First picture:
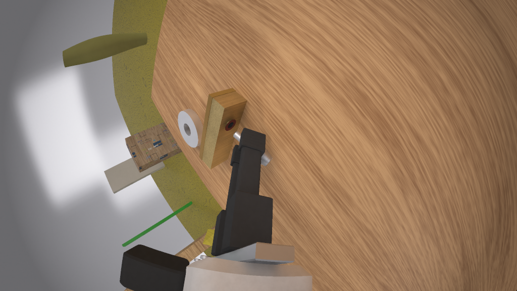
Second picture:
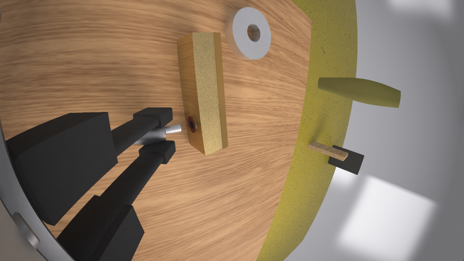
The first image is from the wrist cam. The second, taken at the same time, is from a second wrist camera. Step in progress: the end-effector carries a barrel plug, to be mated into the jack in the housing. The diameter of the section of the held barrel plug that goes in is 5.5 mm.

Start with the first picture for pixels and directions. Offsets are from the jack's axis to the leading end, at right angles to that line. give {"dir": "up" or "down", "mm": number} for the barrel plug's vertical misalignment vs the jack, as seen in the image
{"dir": "down", "mm": 2.4}
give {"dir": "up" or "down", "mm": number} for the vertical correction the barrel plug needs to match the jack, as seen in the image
{"dir": "up", "mm": 2.4}
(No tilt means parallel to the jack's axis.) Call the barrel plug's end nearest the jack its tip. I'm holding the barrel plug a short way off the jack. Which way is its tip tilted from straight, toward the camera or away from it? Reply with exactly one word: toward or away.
toward
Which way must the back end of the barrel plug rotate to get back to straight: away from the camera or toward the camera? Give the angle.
Toward the camera, 8°
